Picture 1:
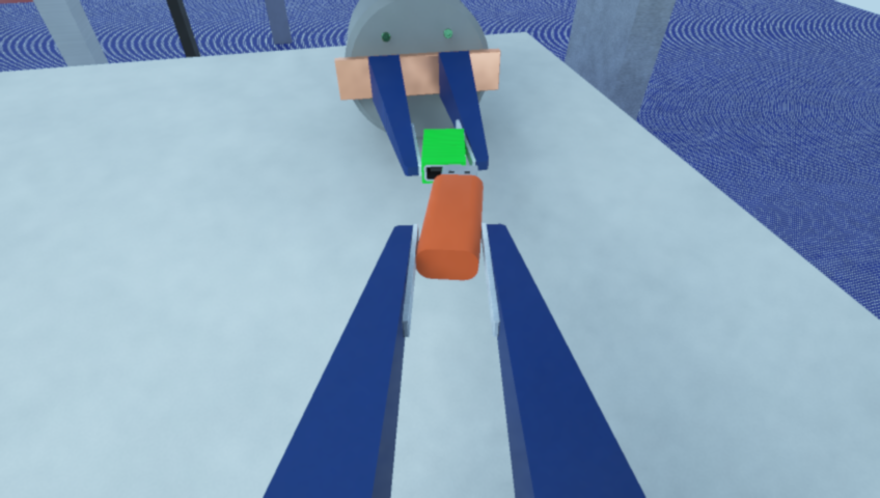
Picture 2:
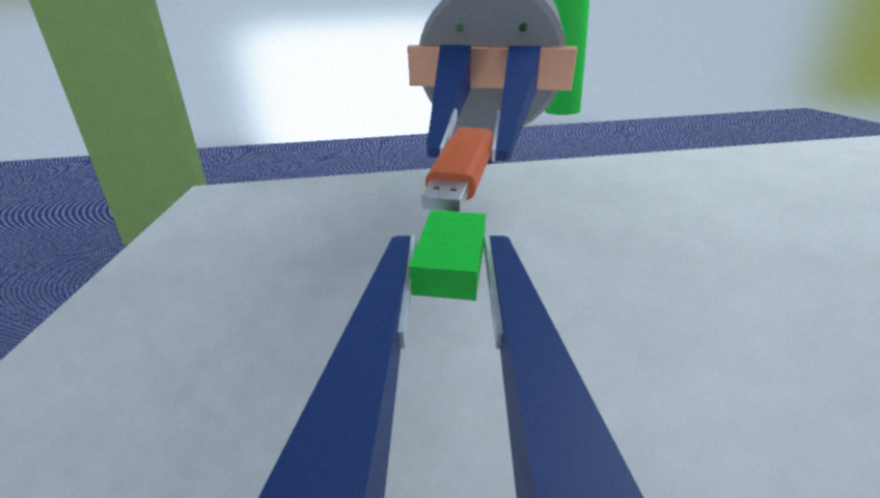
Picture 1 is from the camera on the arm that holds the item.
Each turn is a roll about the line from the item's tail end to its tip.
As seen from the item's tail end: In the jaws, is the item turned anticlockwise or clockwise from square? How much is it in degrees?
0°

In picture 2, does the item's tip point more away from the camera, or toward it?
toward
